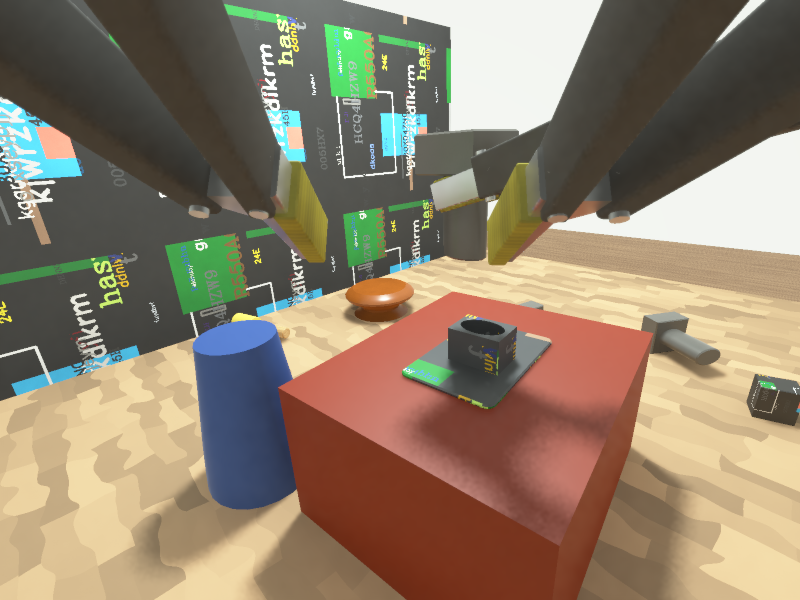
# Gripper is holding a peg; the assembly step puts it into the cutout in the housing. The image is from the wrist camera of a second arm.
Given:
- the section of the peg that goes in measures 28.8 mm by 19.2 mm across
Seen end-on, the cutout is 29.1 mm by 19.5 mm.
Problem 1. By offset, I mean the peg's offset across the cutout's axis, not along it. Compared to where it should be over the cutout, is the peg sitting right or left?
left
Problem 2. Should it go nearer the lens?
Yes
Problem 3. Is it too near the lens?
No
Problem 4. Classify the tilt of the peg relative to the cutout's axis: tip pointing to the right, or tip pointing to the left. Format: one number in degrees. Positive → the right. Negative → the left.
-0.2
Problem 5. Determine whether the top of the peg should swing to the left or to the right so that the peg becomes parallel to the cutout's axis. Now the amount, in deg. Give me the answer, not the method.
left, 0.2 deg
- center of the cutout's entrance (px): (482, 327)
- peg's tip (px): (464, 256)
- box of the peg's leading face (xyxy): [445, 252, 484, 261]
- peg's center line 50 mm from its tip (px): (465, 170)
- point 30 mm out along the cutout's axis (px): (483, 281)
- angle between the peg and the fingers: 73.4 deg
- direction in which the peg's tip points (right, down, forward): [0.05, 0.94, 0.34]
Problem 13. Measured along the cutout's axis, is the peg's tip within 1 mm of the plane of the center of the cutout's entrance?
no
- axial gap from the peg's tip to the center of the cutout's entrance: 43.8 mm
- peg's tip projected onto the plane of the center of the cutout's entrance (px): (463, 322)
